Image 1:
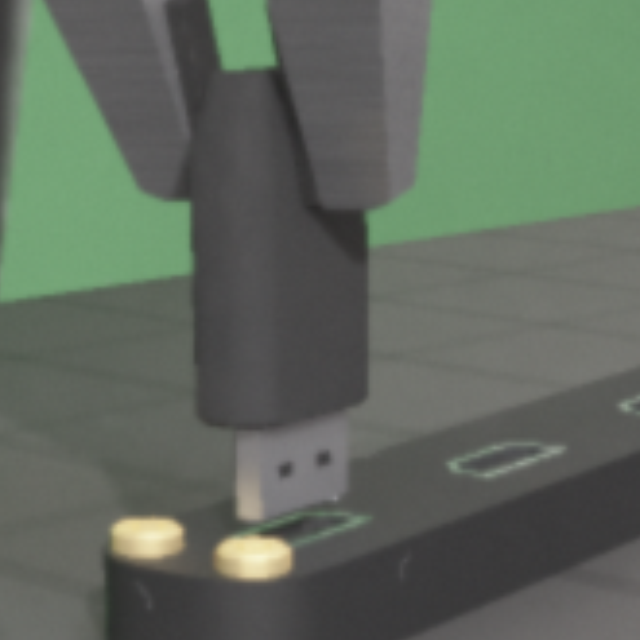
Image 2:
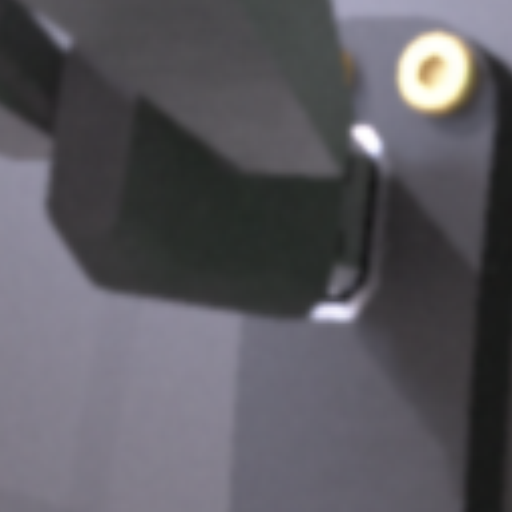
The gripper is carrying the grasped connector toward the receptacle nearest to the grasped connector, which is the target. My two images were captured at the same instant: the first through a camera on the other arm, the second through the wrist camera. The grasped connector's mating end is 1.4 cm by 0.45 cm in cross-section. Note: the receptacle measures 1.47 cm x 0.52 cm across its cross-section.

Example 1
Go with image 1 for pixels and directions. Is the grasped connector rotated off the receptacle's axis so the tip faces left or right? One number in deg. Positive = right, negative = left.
1
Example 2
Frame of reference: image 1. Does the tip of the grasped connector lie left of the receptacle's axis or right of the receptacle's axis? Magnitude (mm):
left, 0.8 mm
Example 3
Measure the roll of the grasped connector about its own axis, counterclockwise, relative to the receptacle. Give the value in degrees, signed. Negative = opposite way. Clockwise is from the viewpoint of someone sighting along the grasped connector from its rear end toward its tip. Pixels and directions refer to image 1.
-1
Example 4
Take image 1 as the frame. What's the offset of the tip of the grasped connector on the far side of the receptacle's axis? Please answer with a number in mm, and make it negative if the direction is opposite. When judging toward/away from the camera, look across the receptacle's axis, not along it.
-0.2
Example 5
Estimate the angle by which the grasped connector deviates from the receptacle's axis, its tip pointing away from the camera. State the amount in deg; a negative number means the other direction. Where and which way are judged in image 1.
-1
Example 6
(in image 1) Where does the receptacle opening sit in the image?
(294, 530)
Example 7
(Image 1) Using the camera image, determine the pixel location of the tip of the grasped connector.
(286, 506)
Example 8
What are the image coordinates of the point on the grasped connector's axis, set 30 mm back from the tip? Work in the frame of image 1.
(279, 180)
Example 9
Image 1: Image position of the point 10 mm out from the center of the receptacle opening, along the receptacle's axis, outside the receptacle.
(294, 427)
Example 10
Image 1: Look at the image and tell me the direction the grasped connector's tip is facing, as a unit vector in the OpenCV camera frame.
[0.02, 0.93, 0.37]
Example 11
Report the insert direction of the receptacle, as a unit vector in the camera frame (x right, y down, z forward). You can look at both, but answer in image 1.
[0.00, 0.92, 0.39]
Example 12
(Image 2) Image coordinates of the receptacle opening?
(348, 222)
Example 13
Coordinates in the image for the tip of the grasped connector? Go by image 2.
(342, 212)
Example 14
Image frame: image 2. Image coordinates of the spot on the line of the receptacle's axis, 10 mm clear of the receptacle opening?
(296, 206)
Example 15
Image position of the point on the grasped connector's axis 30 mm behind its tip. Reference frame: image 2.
(166, 153)
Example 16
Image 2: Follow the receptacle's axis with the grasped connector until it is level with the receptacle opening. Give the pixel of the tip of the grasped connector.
(354, 216)
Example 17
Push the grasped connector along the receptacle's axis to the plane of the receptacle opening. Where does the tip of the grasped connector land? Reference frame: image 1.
(286, 531)
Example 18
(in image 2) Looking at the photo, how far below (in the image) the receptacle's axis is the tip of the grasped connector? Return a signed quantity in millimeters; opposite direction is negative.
-0.7
